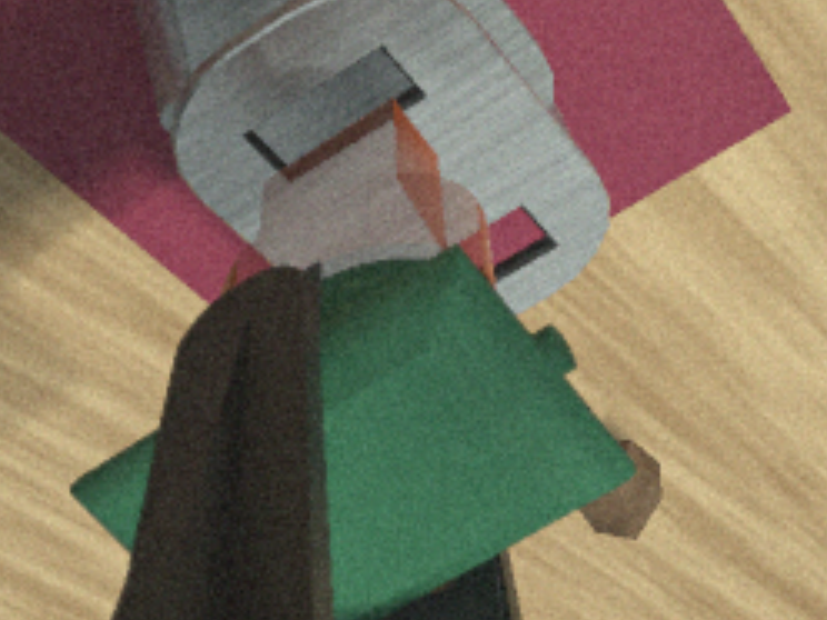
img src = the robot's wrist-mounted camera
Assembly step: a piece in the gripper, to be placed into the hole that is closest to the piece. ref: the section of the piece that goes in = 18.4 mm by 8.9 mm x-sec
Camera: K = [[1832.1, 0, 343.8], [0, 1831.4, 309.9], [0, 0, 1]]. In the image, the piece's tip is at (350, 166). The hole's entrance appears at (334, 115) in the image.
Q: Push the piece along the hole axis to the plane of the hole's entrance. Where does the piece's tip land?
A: (334, 117)
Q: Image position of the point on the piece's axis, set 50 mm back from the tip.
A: (351, 414)
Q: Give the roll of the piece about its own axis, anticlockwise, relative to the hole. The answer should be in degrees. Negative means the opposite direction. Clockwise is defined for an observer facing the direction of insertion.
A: +1.9
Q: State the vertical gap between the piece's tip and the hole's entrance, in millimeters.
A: 8.6 mm
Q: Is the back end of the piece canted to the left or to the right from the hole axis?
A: Left
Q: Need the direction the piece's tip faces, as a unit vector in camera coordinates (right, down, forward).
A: [0.00, -0.52, 0.85]
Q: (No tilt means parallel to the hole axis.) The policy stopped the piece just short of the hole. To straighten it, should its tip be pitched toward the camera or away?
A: Its tip should be pitched toward the camera.
